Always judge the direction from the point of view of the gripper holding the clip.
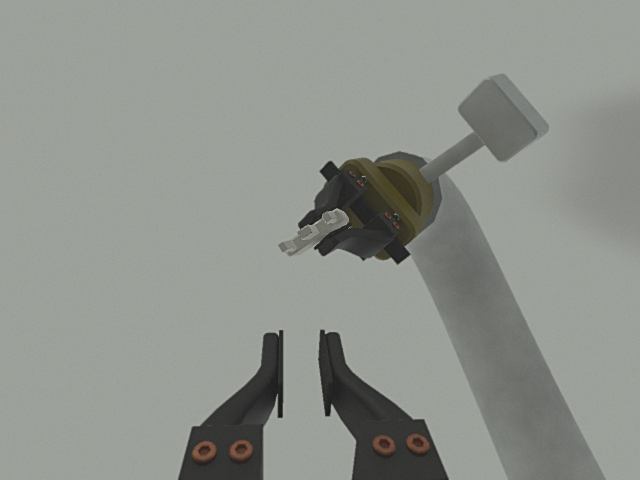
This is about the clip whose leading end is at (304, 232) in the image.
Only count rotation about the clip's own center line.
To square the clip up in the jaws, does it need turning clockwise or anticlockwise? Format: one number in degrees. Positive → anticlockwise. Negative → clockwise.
-6
